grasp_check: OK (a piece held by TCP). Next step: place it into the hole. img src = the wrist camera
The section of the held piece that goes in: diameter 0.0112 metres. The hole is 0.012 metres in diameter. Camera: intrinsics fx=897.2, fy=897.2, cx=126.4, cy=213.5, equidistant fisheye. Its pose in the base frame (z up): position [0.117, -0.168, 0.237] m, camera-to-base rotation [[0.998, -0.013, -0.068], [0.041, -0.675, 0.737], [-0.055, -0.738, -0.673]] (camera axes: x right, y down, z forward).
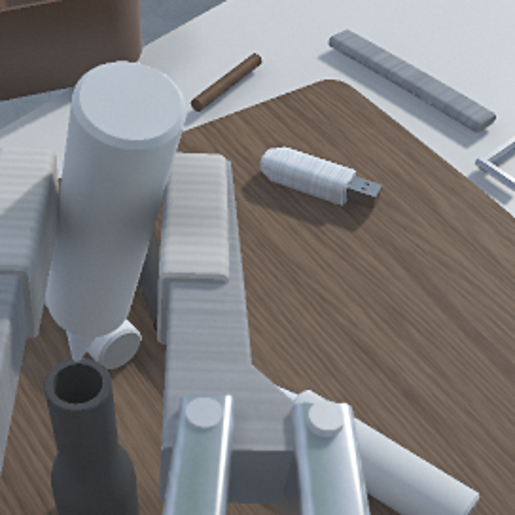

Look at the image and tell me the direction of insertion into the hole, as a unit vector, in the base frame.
[0.00, 0.00, -1.00]
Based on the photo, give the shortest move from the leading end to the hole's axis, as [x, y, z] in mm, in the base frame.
[-0.7, -0.6, 0.0]
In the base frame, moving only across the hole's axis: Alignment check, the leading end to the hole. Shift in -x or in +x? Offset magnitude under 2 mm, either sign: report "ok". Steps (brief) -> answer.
Move right ≈ -0.8 mm, along [0.98, 0.20, 0.00]
Move away from the camera ≈ -0.4 mm, along [-0.20, 0.98, 0.00]
x: -0.8 × 0.98 + -0.4 × -0.2 = -0.7 mm
So: ok
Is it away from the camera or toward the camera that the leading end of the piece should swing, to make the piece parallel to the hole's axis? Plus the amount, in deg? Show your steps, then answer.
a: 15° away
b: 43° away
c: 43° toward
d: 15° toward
Leading end at x=76, y=357
50 mm back along its center line: x=100, y=243
If it were straight, that would be at x=52, y=193
The difference has a component of 47.5 px toward the camera
At about 3.6 px/mm, that's 47.5 / 3.6 = 13.2 mm
Its back end leans asin(13.2 / 50) = 15° that way, so its leading end points away from the camera
So: d
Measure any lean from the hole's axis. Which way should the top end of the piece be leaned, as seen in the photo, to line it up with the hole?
Left
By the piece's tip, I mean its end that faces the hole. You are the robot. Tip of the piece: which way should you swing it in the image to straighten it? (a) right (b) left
a
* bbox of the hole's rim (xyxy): [52, 363, 102, 403]
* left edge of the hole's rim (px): x=52, y=387
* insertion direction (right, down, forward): [0.05, 0.74, 0.67]
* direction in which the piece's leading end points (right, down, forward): [-0.13, 0.55, 0.82]
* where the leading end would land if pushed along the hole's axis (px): x=80, y=381
